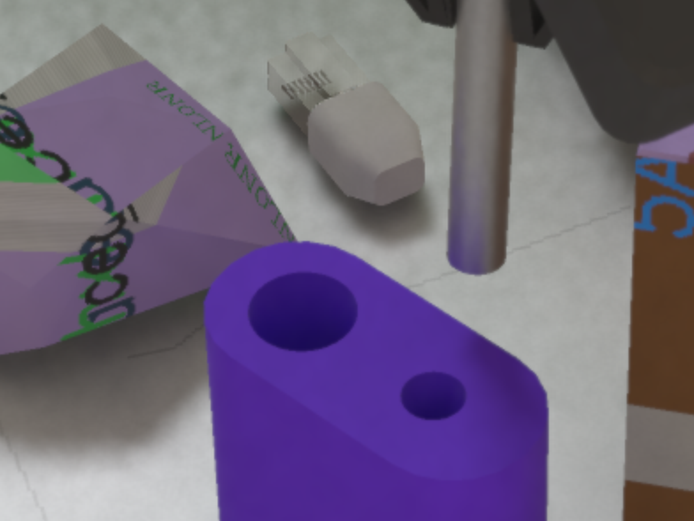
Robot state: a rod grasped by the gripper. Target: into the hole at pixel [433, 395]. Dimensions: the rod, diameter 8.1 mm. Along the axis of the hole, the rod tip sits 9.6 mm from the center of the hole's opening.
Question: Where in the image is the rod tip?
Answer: [476, 255]

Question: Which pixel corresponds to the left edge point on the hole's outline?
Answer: [400, 396]

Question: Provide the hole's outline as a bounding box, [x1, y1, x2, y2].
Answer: [400, 371, 466, 420]

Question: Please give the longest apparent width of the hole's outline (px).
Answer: 66 px

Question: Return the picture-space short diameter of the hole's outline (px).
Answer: 48 px

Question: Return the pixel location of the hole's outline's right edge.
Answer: [466, 395]

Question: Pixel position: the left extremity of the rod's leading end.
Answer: [446, 255]

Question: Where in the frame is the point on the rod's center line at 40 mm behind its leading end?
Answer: [487, 19]

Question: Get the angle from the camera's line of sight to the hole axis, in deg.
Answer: 43 degrees

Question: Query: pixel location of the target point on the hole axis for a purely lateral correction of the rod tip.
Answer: [432, 347]

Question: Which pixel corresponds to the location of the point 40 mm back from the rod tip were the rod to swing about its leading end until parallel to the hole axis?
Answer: [475, 36]

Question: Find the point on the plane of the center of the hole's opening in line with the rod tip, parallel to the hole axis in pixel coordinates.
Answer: [476, 304]

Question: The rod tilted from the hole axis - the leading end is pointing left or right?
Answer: left

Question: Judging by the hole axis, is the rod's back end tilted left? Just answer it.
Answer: no

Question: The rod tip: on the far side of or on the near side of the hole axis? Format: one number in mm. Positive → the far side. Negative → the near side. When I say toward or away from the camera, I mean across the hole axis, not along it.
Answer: 16.9

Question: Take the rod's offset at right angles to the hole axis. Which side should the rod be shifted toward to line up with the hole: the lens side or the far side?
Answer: the lens side

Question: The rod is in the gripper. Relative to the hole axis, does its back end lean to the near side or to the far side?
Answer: far side
